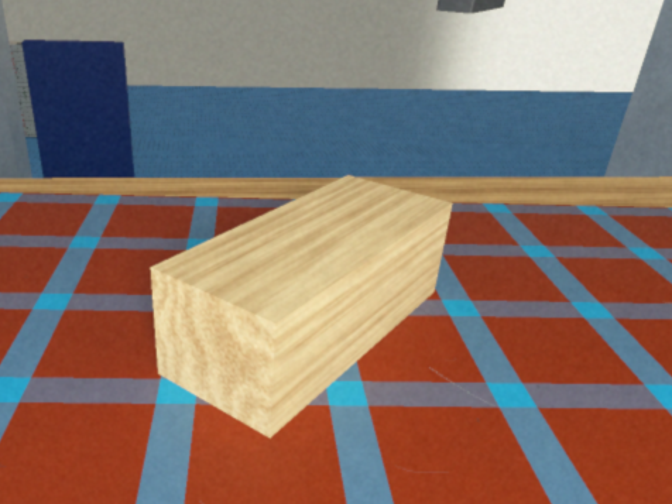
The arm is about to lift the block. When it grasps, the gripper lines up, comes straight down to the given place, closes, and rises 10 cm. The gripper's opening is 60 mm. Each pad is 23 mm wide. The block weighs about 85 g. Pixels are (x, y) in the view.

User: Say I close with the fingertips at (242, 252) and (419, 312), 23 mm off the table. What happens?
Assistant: It's held firmly, and lifts cleanly.
